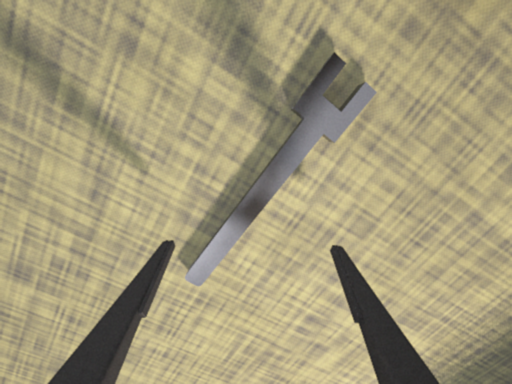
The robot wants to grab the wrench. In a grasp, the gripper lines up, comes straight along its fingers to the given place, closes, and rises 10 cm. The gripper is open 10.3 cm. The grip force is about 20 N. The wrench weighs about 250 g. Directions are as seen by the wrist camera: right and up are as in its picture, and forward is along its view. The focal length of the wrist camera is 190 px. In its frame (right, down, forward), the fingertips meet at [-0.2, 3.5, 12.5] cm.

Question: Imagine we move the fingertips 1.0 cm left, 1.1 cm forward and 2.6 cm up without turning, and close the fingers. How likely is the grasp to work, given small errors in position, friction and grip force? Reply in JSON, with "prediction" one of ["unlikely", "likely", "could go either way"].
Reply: {"prediction": "unlikely"}
